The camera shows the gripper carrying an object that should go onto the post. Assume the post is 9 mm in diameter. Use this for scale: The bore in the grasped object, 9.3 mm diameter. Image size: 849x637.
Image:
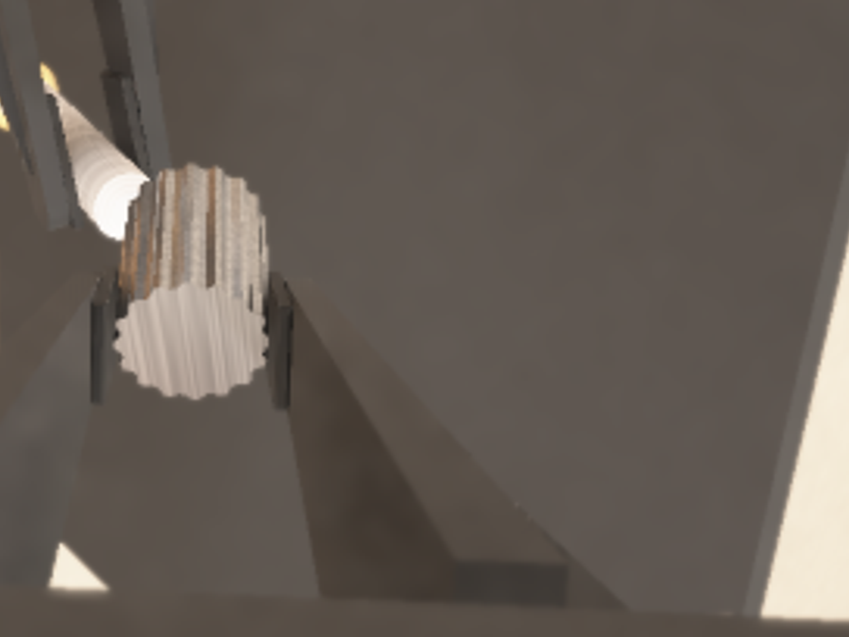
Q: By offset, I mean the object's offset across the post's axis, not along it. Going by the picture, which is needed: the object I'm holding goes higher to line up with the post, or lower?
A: lower
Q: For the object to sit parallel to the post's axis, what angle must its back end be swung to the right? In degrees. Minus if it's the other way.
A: 21
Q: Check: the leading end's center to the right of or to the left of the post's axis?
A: Right
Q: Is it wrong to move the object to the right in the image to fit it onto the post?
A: Yes
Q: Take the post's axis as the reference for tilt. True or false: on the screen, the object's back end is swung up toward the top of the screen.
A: False
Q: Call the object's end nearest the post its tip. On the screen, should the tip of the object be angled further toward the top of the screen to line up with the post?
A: No
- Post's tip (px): (132, 211)
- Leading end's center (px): (194, 221)
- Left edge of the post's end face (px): (112, 213)
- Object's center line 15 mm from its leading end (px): (192, 304)
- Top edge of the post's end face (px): (132, 191)
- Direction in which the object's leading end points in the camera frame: [0.06, -0.62, 0.79]
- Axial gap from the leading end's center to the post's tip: 12.9 mm
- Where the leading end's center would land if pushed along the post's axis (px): (157, 186)
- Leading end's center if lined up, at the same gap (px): (167, 248)
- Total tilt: 27 deg
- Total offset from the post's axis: 4.5 mm
